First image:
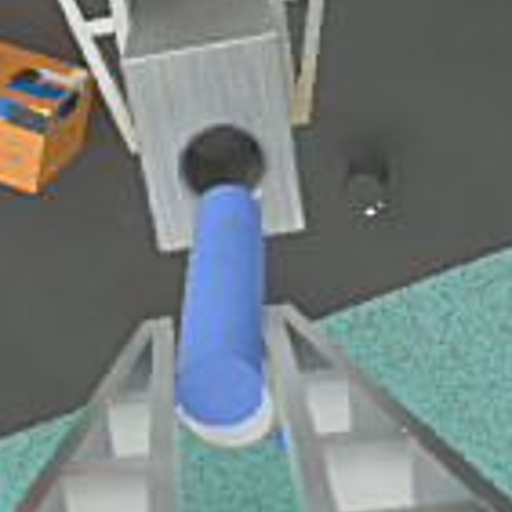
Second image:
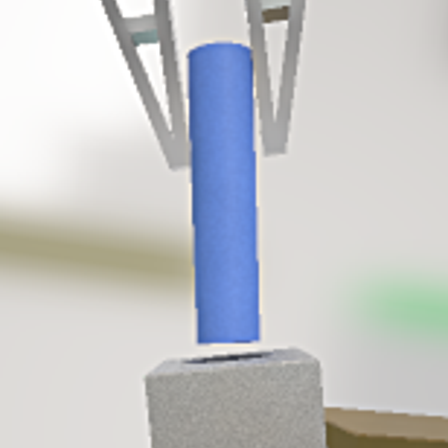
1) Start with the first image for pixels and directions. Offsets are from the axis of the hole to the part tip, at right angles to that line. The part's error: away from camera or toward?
Away from the camera.
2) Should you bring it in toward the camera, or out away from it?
In toward the camera
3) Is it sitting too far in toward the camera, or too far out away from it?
Too far out away from it
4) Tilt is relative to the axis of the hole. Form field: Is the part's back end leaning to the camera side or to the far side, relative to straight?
The back end leans 3° to the far side.
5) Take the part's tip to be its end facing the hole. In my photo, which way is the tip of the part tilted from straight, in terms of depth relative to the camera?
Toward the camera
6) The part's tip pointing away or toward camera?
toward
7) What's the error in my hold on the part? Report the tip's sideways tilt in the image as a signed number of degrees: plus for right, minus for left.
3°
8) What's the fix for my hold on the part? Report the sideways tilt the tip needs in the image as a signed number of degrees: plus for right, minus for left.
-3°
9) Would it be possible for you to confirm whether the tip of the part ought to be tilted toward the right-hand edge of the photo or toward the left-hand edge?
It ought to be tilted toward the left-hand edge.
